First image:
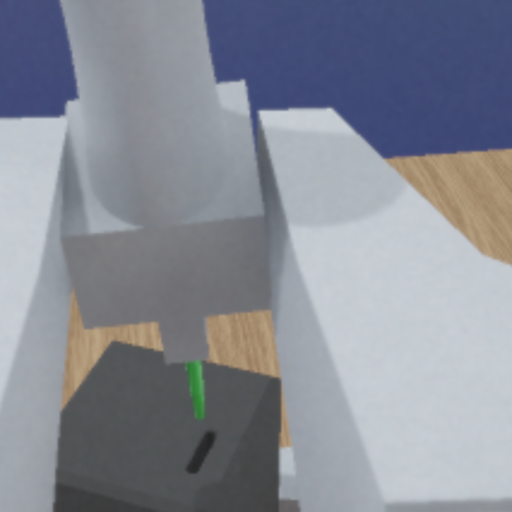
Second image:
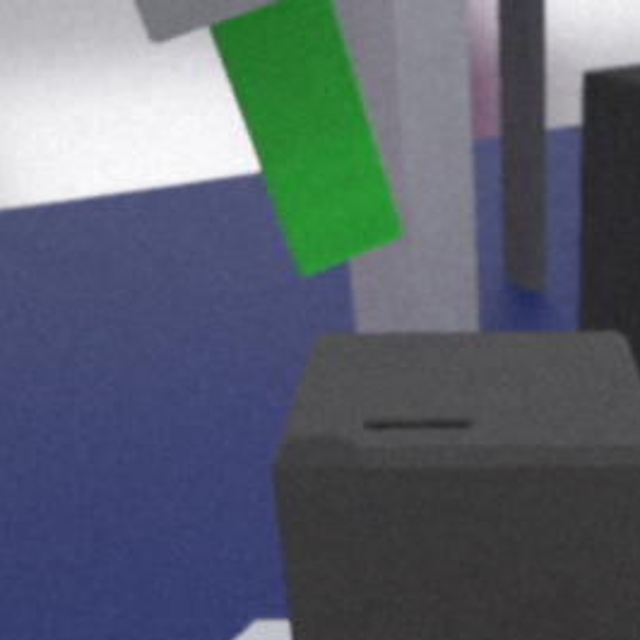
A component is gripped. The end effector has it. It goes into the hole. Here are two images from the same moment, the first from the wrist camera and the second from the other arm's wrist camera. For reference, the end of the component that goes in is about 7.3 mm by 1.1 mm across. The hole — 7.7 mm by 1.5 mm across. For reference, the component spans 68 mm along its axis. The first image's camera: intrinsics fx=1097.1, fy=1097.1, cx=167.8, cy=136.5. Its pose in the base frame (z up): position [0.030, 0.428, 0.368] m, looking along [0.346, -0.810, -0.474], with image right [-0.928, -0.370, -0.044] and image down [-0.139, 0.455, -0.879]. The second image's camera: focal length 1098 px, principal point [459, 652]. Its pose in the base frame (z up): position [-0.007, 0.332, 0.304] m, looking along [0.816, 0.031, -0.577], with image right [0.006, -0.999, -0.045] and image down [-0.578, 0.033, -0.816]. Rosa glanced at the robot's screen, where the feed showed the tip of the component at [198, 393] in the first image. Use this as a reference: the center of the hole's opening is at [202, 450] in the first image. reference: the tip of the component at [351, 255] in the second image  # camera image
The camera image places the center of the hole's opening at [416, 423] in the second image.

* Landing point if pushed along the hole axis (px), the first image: [200, 474]
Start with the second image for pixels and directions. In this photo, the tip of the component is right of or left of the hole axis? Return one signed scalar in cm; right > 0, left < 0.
-0.39
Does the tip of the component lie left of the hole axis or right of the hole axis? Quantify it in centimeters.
Left, 0.39 cm
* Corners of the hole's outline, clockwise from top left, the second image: [364, 419], [469, 418], [469, 427], [362, 428]
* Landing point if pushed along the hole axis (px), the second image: [362, 430]
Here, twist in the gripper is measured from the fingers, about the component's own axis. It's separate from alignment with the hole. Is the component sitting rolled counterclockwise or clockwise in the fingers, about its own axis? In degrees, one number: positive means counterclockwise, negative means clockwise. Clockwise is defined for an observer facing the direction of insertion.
1
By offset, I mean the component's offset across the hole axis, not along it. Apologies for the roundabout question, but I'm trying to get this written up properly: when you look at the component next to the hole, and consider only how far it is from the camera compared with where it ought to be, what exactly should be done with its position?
Move it farther from the camera
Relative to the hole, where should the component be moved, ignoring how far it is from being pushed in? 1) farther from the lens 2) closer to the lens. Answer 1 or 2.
1
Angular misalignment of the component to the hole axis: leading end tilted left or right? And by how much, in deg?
Right, 15°
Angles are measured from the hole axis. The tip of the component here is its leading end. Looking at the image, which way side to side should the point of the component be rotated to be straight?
Left
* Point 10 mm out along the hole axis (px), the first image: [200, 384]
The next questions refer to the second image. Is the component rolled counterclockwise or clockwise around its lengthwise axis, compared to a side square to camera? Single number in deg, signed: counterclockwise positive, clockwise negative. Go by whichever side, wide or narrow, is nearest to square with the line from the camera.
13
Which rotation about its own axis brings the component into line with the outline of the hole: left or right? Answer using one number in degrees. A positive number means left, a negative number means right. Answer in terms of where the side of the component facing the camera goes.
23
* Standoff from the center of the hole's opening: 1.20 cm
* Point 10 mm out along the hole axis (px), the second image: [412, 281]
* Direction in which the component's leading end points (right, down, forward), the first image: [0.12, 0.75, 0.65]
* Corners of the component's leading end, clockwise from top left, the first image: [192, 367], [201, 366], [205, 419], [195, 420]
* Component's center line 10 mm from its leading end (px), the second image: [295, 89]
